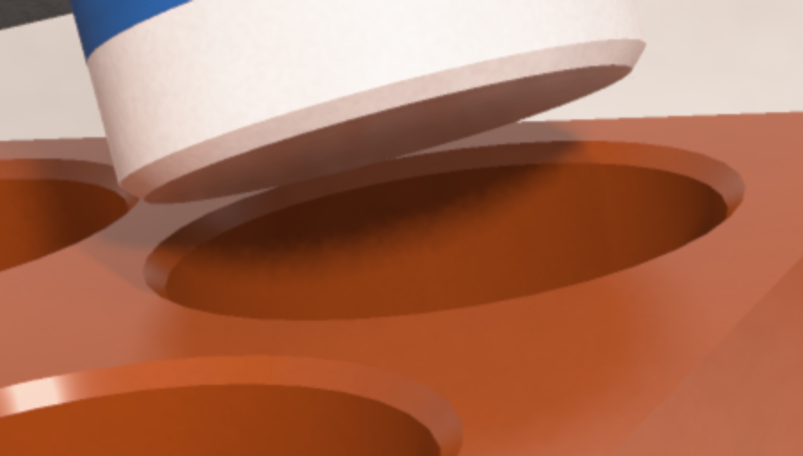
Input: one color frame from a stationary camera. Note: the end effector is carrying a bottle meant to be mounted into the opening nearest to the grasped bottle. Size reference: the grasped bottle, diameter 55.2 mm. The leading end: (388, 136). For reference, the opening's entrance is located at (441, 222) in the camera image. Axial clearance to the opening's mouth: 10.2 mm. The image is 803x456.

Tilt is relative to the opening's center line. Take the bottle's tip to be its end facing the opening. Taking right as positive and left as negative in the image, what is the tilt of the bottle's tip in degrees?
7°
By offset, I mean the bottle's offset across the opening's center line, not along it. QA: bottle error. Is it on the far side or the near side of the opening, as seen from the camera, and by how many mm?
Near side, 2 mm
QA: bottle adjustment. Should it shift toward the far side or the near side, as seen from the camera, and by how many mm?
Far side, 2 mm
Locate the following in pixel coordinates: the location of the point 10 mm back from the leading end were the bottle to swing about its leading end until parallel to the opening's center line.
(373, 40)
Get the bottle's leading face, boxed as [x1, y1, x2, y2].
[144, 64, 632, 203]
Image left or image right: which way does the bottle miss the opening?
Image left
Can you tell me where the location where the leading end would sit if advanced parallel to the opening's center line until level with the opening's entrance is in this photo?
(402, 232)
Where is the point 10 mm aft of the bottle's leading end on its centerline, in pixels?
(362, 41)
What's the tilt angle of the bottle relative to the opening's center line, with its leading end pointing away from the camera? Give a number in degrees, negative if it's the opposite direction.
-19
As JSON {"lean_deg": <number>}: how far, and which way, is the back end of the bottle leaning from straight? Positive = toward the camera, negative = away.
{"lean_deg": -19}
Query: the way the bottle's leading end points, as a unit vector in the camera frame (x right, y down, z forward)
[0.26, 0.97, 0.01]
